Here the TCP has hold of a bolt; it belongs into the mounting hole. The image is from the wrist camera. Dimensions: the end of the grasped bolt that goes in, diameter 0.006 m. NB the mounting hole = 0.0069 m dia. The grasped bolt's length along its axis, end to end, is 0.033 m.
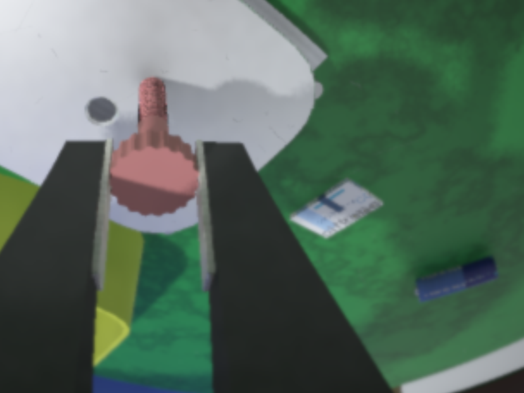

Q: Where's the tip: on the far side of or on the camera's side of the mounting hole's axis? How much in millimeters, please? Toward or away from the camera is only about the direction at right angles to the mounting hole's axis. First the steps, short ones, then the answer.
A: Tip at (152, 88), mounting hole at (101, 111)
Gap along the axis ≈ 0.2 mm
Pushed straight in, it lands at (152, 87)
Its miss has a component of 30.6 px towards the camera
Scale that way ≈ 3.76 px/mm
Offset = 30.6 / 3.76 = 8.1 mm
=> Camera's side, 8.1 mm
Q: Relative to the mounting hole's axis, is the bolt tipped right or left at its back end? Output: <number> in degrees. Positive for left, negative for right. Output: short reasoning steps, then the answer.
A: Tip at (152, 88)
30 mm back along its center line: (153, 171)
If it were straight, that would be at (149, 174)
The difference has a component of 3.4 px right
At about 6.09 px/mm, that's 3.4 / 6.09 = 0.6 mm
Its back end leans asin(0.6 / 30) = 1° that way, so its tip points left
=> -1
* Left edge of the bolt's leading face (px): (139, 86)
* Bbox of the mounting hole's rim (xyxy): [87, 99, 116, 123]
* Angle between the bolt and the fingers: 10°
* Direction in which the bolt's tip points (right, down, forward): [-0.03, -0.63, 0.77]
